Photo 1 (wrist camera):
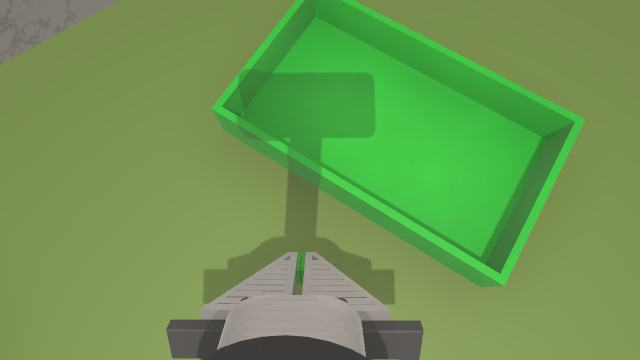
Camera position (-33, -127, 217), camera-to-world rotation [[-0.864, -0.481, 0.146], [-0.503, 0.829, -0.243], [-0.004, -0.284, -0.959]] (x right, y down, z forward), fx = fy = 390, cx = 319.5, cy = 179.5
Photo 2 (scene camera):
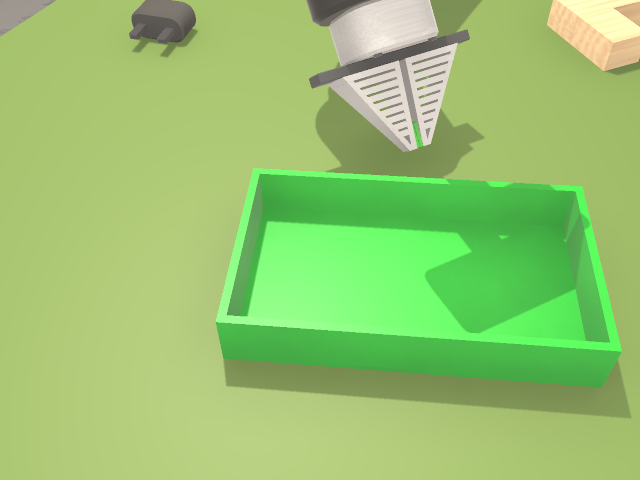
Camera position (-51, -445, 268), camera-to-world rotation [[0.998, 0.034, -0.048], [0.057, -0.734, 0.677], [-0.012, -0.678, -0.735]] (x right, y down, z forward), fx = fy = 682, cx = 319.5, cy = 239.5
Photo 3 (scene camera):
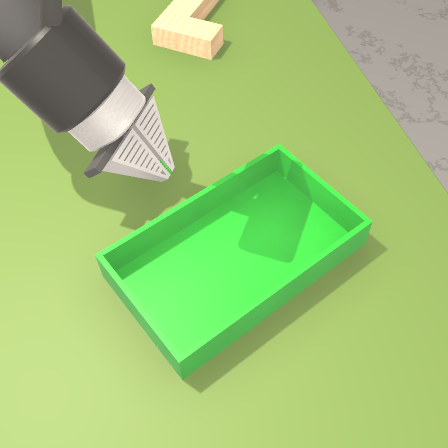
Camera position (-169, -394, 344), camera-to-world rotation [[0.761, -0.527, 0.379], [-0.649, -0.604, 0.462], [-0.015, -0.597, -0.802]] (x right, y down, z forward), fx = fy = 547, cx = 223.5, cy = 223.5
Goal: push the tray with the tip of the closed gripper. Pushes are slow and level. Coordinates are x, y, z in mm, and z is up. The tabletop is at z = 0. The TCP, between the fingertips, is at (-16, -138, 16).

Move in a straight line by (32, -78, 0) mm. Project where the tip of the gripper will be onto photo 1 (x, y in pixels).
(323, 110)

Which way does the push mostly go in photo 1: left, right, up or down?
up

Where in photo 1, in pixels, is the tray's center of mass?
(390, 129)

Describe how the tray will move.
It slides, and turns clockwise by about 25° (seen from above).

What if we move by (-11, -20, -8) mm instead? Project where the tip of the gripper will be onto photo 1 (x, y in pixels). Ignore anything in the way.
(339, 237)
